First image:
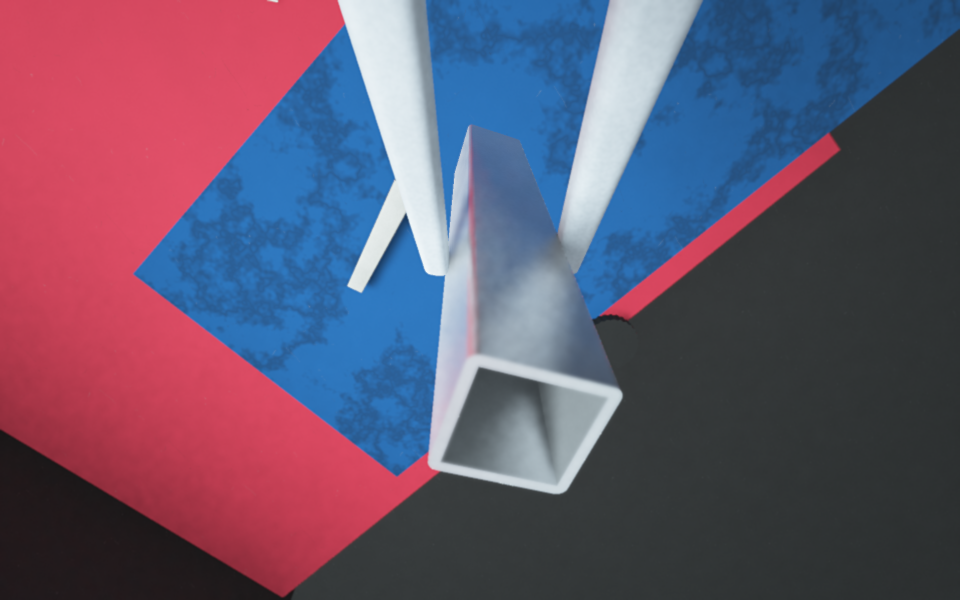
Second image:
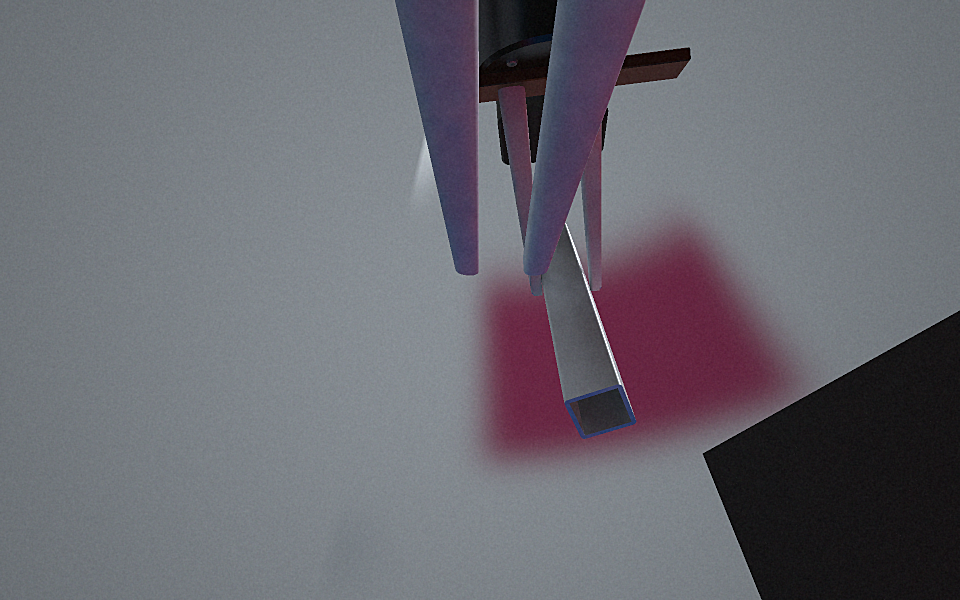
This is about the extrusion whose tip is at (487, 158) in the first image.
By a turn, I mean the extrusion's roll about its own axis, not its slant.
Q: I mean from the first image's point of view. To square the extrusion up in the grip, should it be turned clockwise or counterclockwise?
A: Counterclockwise
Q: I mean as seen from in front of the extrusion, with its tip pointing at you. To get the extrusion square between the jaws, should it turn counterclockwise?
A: No
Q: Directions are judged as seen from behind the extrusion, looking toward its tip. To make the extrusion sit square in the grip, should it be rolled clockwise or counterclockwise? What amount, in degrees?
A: 18° counterclockwise
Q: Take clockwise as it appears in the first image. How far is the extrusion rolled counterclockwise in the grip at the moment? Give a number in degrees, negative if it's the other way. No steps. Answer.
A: -18
